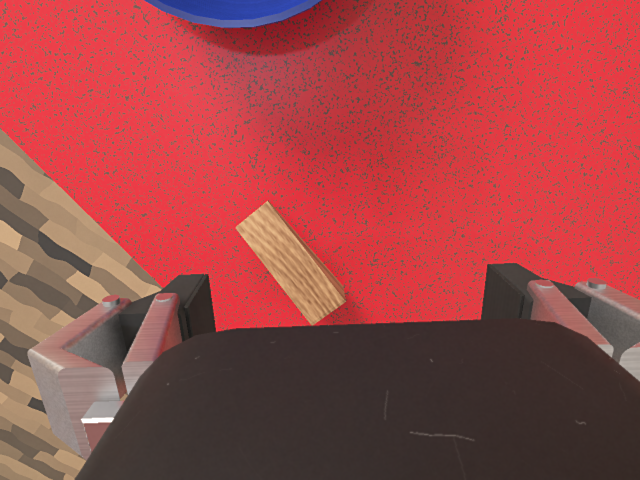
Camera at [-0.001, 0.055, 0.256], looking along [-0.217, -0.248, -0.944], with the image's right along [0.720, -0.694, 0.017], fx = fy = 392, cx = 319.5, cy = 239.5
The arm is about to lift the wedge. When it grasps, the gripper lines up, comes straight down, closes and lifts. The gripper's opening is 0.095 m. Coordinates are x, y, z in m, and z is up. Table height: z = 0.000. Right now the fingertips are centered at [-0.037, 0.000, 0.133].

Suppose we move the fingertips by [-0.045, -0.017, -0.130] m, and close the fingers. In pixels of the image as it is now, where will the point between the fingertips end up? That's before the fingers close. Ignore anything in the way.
[301, 266]

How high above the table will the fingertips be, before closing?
0.004 m

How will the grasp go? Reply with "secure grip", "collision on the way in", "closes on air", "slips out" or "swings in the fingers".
secure grip
